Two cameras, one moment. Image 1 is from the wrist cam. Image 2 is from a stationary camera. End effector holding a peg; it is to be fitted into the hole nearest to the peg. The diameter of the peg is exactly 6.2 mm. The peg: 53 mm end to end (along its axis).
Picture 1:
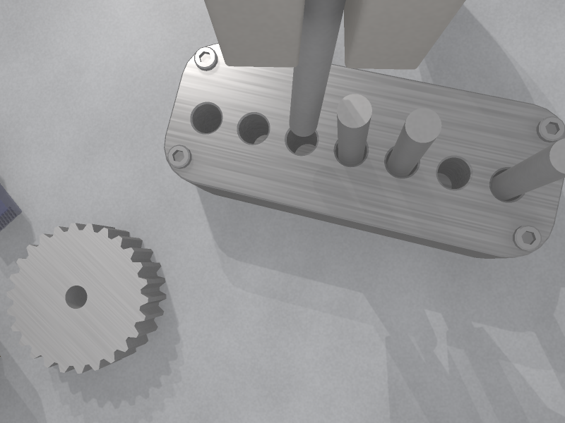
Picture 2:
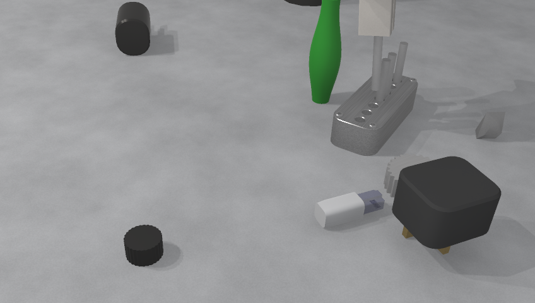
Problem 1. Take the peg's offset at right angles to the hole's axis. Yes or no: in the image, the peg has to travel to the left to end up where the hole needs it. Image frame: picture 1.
Yes
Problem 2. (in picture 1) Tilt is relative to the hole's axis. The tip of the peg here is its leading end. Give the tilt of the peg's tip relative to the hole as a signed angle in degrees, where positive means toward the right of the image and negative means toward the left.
-8°
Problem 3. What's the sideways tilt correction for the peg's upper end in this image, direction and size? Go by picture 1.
Left, 8°
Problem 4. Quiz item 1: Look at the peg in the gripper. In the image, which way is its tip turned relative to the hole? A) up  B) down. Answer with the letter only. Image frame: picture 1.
B
